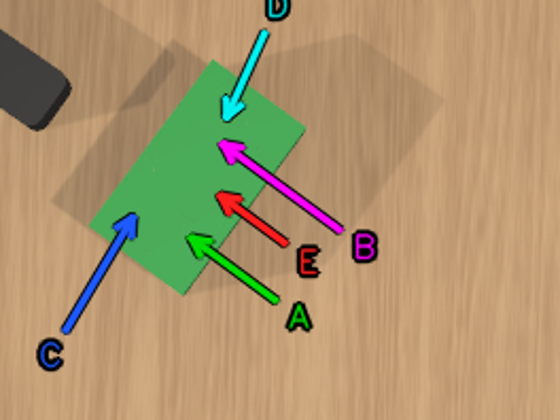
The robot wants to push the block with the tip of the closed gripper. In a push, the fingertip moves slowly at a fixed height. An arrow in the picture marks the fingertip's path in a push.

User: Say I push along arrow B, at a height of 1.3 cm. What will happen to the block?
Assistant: It slides, and turns counterclockwise by about 30° (seen from above).
